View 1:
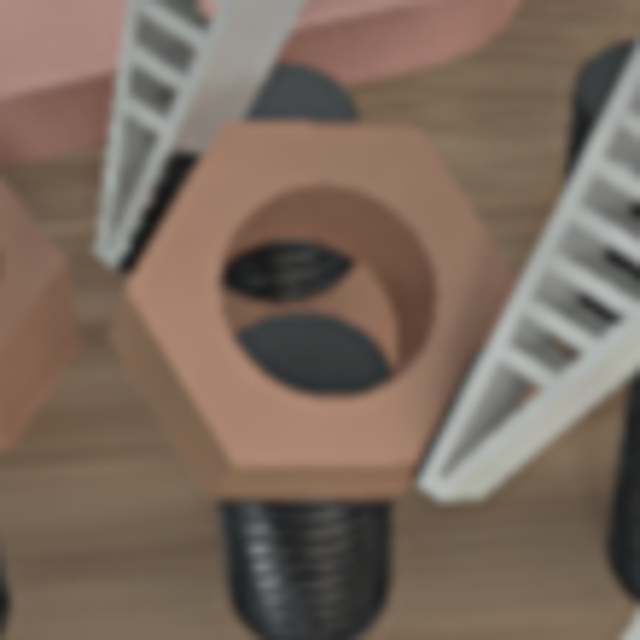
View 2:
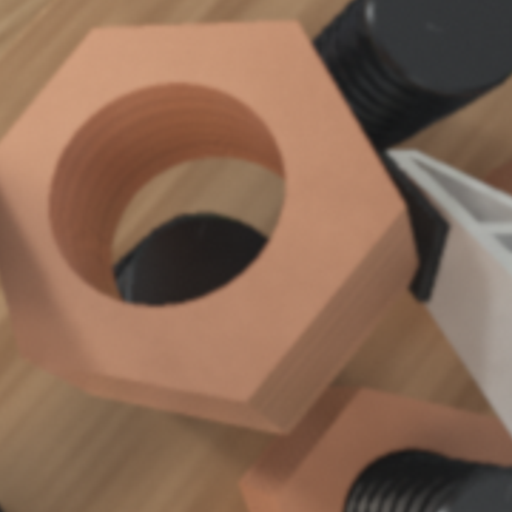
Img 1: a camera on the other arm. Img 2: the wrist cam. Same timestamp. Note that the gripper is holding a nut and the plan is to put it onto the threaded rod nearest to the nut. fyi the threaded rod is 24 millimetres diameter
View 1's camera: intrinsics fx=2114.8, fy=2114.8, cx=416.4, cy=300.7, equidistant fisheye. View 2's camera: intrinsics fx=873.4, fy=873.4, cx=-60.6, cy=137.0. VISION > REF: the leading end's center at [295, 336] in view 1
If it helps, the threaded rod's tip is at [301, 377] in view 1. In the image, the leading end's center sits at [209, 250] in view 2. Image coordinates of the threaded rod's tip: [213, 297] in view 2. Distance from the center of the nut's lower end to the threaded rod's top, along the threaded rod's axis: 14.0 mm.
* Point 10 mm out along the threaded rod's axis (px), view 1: [298, 324]
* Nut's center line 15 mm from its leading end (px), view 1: [320, 303]
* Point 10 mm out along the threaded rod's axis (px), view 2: [233, 289]
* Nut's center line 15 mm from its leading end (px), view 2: [174, 207]
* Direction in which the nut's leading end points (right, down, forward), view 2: [0.49, 0.41, 0.77]
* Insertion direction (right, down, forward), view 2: [0.05, 0.27, 0.96]
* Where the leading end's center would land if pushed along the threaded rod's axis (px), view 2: [184, 265]
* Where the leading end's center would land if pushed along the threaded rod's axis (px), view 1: [299, 411]
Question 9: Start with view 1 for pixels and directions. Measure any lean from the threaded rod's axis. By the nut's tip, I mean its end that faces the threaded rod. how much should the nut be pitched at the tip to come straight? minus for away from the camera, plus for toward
+27°
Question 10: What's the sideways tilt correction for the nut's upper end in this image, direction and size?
Left, 11°
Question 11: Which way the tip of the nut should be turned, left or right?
It should be turned to the right.
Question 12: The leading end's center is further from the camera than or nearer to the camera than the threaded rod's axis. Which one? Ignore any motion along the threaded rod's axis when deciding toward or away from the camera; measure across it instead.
Nearer
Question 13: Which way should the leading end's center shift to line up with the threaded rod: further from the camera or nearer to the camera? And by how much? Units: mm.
5.5 mm further
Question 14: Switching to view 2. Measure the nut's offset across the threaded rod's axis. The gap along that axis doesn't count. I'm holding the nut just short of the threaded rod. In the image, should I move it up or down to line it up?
down
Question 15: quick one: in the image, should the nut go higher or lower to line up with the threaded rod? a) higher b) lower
b
